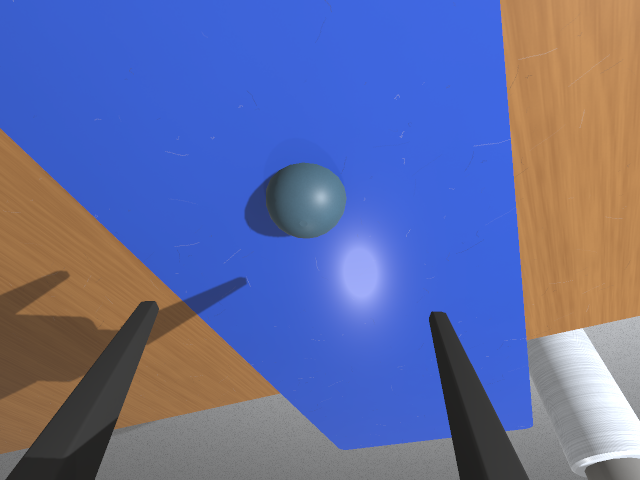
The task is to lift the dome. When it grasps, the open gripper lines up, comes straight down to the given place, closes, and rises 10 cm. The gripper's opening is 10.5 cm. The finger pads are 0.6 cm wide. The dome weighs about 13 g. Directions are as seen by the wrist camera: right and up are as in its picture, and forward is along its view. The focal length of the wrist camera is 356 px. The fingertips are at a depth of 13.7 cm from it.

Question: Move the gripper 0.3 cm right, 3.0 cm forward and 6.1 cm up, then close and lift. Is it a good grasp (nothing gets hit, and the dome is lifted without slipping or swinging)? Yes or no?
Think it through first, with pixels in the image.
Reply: Open fingertips: (193, 163) and (416, 171)
Their height above the table: 1.2 cm
Way in: clear.
Between the pads: nothing. They close 0.5 cm to the side of it.
Answer: No

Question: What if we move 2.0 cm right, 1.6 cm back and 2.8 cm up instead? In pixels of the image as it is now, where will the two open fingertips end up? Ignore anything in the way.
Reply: (196, 232) and (503, 243)

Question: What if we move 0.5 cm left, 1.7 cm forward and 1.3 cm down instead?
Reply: (163, 328) and (406, 337)

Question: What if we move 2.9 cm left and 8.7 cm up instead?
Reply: (82, 79) and (354, 88)
